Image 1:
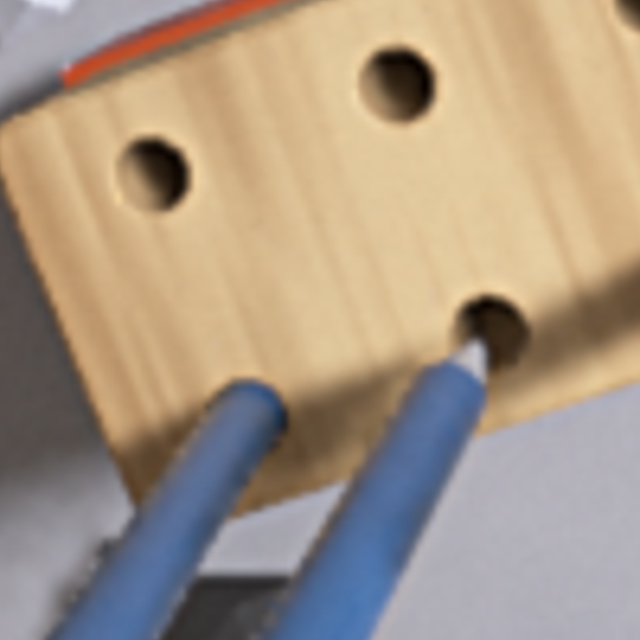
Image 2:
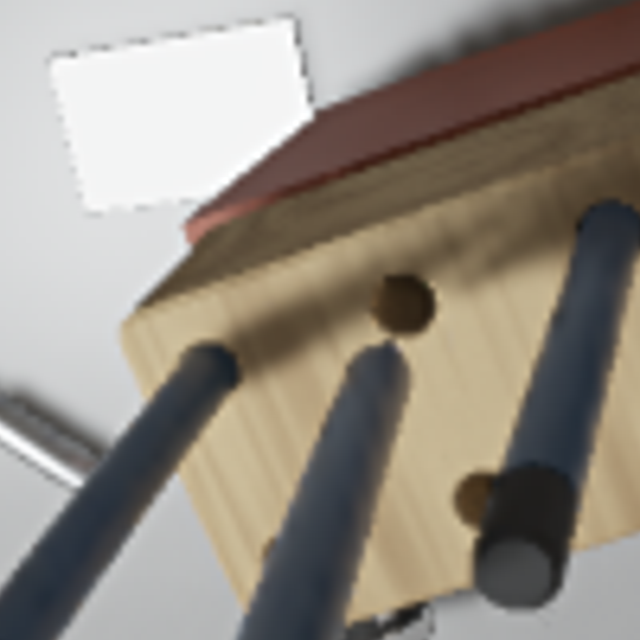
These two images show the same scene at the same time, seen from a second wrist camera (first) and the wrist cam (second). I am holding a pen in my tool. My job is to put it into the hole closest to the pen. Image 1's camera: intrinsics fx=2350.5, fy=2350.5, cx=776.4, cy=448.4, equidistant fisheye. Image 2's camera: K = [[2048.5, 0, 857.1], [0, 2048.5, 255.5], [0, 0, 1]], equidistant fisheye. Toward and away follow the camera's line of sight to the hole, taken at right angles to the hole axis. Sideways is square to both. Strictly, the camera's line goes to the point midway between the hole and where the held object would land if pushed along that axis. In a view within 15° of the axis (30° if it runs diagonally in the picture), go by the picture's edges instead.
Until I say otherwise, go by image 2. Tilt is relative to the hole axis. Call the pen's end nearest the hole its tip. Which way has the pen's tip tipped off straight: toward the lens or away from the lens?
Away from the lens, by 7°.

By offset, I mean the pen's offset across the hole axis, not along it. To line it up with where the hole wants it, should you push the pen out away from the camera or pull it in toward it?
Pull in

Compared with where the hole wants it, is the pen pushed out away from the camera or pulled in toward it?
Pushed out

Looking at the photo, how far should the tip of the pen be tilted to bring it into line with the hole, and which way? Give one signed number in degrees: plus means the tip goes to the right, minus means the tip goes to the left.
2°

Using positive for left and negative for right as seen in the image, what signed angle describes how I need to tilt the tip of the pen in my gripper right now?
-2°

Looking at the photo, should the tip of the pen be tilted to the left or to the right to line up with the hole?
To the right.
